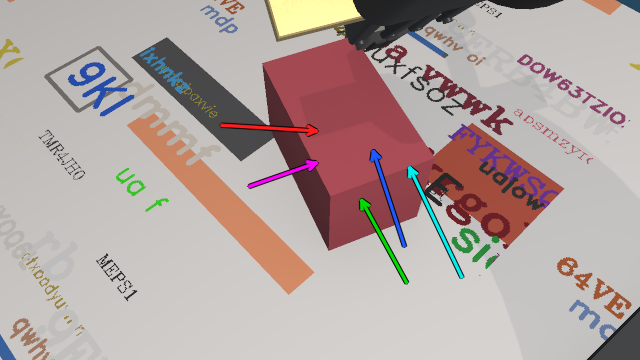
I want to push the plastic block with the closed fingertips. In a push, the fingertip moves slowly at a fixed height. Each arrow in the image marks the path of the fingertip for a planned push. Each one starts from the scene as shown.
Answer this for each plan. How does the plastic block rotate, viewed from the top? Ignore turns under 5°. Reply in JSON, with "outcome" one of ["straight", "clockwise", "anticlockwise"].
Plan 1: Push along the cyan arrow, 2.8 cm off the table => {"outcome": "anticlockwise"}
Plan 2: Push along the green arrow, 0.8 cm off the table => {"outcome": "straight"}
